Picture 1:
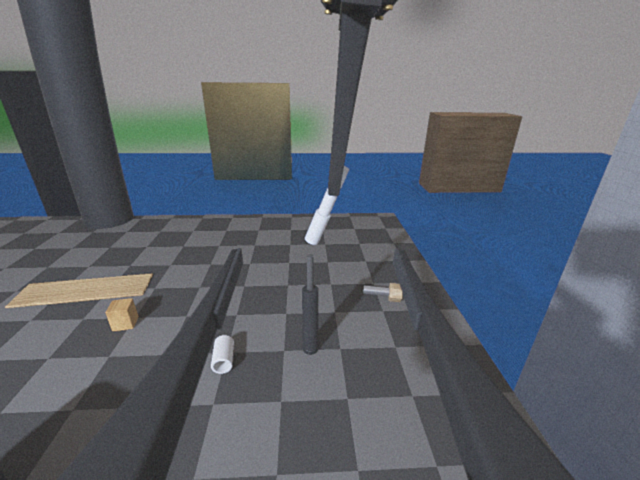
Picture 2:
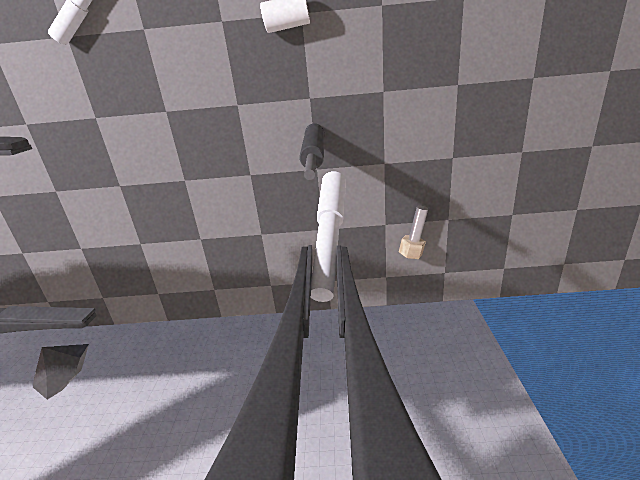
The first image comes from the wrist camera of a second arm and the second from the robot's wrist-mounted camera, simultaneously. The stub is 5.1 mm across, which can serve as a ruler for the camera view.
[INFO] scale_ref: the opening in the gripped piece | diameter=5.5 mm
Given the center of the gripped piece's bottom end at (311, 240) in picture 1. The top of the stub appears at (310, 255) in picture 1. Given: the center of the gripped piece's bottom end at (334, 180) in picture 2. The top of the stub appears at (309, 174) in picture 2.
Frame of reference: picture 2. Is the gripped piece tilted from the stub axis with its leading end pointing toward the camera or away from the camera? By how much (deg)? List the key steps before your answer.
If it were straight, the gripped piece would be seen about 19° from end-on
It's seen about 39° from end-on
Its back end leans 39 - 19 = 20° away from the camera, so its leading end points toward the camera
Answer: toward, 20 degrees
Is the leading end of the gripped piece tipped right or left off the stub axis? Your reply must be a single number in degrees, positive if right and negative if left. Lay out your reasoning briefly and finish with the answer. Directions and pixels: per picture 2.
Leading end at (334, 180)
50 mm back along its center line: (324, 270)
If it were straight, that would be at (337, 230)
The difference has a component of 11.4 px left
At about 2.96 px/mm, that's 11.4 / 2.96 = 3.9 mm
Its back end leans asin(3.9 / 50) = 4° that way, so its leading end points right
Answer: 4
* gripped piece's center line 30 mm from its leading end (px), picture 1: (326, 206)
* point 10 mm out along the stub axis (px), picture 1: (310, 243)
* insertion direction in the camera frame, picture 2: [0.00, -0.45, 0.89]
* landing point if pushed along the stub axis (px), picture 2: (333, 175)
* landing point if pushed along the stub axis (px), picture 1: (311, 248)
